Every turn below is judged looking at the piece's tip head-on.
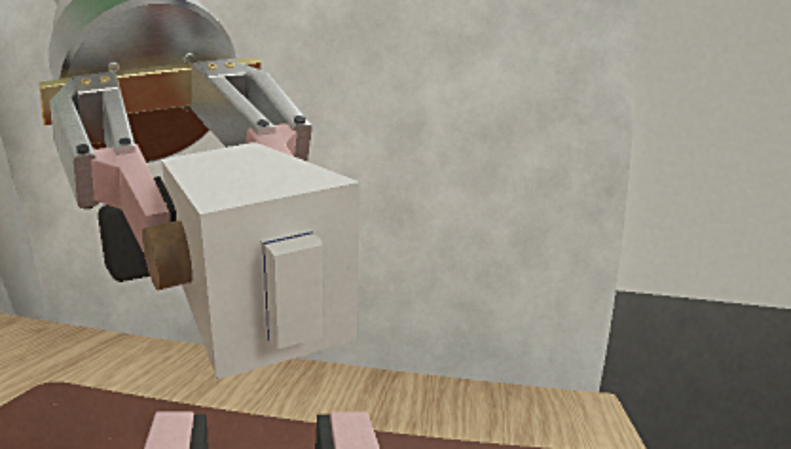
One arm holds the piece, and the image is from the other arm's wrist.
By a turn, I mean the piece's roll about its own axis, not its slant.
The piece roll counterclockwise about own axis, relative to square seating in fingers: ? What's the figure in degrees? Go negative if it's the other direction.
2

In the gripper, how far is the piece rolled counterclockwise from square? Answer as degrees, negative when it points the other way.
2
